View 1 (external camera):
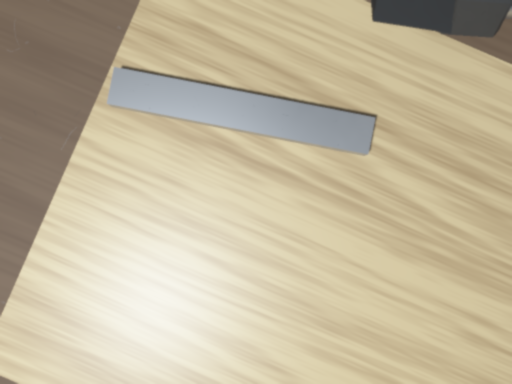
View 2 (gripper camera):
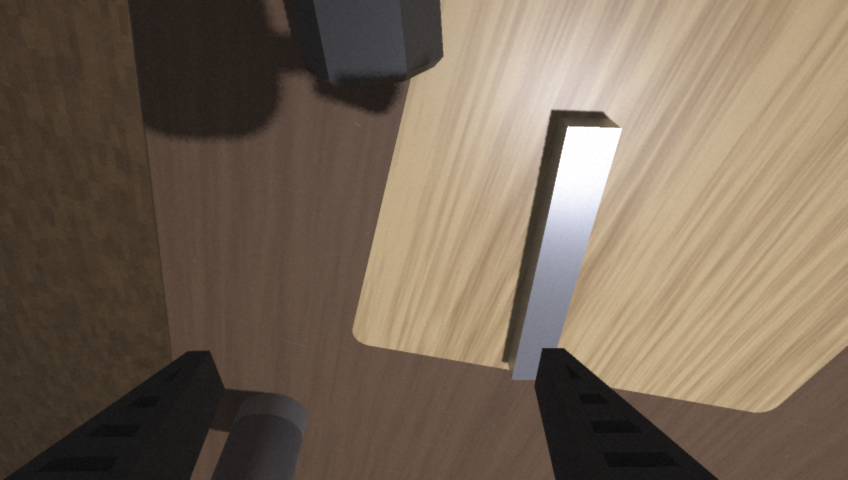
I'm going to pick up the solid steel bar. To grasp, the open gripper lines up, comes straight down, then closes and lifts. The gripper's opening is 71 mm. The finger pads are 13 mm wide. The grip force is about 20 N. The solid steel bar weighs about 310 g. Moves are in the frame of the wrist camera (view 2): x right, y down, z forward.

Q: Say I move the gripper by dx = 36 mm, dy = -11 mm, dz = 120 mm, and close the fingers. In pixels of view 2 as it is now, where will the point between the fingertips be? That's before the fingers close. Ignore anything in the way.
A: [474, 274]

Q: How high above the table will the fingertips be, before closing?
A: 6 mm

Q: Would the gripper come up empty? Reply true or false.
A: true

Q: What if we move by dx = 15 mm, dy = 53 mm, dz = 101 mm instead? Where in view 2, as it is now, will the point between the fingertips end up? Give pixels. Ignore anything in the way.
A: [433, 417]
